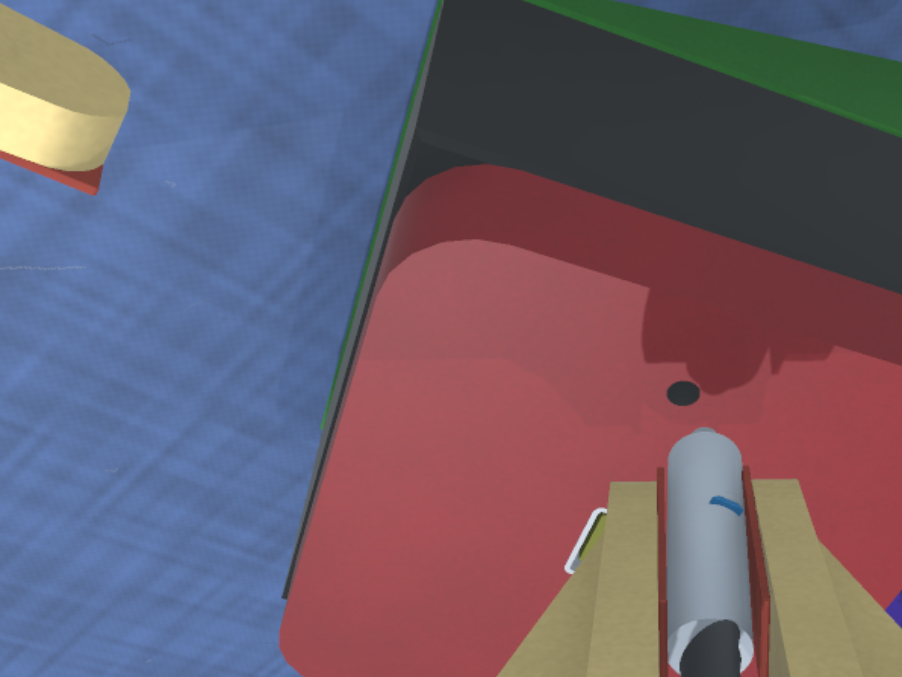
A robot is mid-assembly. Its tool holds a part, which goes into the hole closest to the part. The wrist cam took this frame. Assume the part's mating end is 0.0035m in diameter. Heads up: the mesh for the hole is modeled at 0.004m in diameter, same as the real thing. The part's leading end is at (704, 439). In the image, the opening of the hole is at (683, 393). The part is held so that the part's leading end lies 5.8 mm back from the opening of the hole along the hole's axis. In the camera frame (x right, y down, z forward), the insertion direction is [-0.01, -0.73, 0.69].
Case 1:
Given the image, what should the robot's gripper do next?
Tilt the part's rear end 9° farther from the camera, pivoting on its tip. Shift the part 2.2 mm left and 2.0 mm closer to the camera. Then slide it straight in.
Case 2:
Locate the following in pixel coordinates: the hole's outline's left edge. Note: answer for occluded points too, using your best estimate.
(666, 394)
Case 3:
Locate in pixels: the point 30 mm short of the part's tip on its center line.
(708, 615)
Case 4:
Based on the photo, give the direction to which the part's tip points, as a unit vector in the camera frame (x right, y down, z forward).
[0.02, -0.61, 0.79]
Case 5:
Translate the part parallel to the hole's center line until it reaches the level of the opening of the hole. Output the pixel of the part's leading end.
(702, 405)
